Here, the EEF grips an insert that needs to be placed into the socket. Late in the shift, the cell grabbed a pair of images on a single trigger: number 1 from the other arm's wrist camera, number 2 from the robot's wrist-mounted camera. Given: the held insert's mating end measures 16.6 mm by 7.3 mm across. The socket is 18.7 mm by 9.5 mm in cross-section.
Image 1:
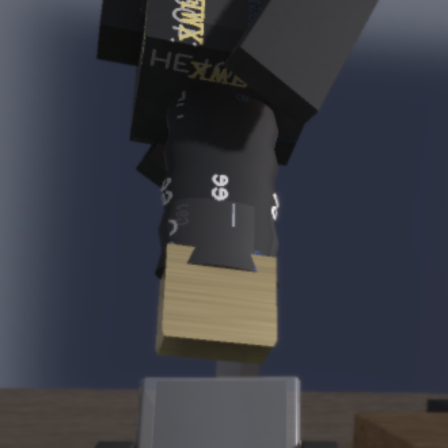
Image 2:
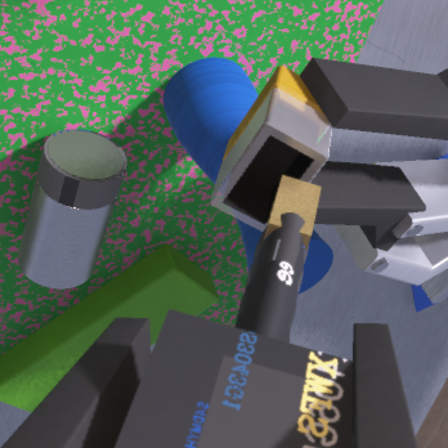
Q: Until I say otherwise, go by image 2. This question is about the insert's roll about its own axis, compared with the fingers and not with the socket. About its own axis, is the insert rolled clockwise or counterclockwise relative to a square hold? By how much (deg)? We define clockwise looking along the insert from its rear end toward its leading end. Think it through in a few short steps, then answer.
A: Across its leading end, its midline runs from (272, 207) to (308, 218)
Square in the fingers, that would run from (272, 212) to (309, 214)
So it's rolled about 16° clockwise
Answer: 16 degrees clockwise

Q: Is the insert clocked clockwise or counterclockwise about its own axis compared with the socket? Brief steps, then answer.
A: Across its leading end, its midline runs from (272, 207) to (308, 218)
Matched to the socket, that would run from (274, 204) to (306, 222)
So it's rolled about 16° counterclockwise
Answer: Counterclockwise

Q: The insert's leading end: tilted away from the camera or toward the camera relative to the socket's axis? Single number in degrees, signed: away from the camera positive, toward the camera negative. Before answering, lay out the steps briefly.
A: If it were straight, the insert would be seen about 38° from end-on
It's seen about 38° from end-on
Its rear end leans 38 - 38 = 0°
Answer: 0

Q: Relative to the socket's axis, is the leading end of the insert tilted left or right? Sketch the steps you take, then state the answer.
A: Leading end at (290, 213)
30 mm back along its center line: (262, 328)
If it were straight, that would be at (270, 331)
The difference has a component of 8.6 px left
At about 6.41 px/mm, that's 8.6 / 6.41 = 1.3 mm
Its rear end leans asin(1.3 / 30) = 2° that way, so its leading end points right
Answer: Right

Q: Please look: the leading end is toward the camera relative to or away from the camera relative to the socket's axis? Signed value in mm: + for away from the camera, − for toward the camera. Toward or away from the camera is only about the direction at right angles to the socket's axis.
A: 3.0

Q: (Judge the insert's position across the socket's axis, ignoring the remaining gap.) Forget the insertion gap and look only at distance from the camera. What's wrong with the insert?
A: Too far from the camera.
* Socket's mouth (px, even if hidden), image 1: (223, 391)
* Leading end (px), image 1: (215, 350)
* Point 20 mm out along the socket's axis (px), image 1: (227, 272)
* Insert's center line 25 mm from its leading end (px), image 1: (220, 206)
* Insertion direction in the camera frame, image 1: [0.01, 0.91, -0.41]
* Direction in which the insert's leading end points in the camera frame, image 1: [0.02, 0.89, -0.45]
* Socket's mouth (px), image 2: (267, 181)
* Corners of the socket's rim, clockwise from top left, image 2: (269, 134), (314, 159), (264, 224), (222, 202)
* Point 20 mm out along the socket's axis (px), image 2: (251, 251)
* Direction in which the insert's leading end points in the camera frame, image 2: [0.10, -0.57, 0.81]
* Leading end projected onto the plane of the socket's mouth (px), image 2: (293, 199)
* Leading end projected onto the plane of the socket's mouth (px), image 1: (214, 377)

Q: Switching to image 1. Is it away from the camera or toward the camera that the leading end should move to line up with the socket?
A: Away

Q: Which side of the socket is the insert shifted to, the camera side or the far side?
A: The camera side, 6.1 mm.
